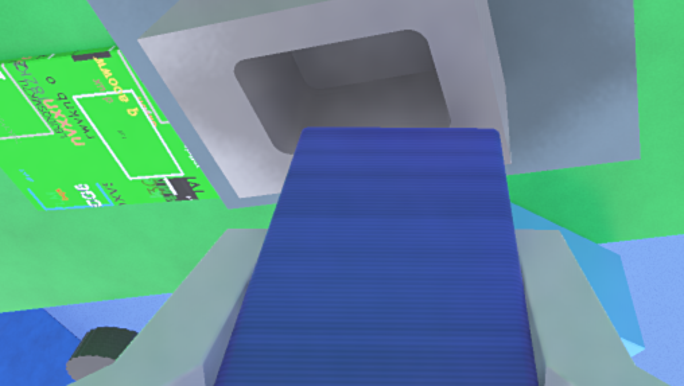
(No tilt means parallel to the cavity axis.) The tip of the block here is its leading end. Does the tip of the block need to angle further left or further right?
Further right

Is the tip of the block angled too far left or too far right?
Too far left

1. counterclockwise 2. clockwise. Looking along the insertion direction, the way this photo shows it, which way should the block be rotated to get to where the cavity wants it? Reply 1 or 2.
1

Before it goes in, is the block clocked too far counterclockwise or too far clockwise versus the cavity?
clockwise

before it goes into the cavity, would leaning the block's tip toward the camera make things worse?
no

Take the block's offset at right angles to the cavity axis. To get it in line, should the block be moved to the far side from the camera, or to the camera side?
To the camera side, 5 mm.

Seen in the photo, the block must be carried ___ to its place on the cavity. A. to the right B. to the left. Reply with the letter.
B

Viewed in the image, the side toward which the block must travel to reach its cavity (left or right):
Left
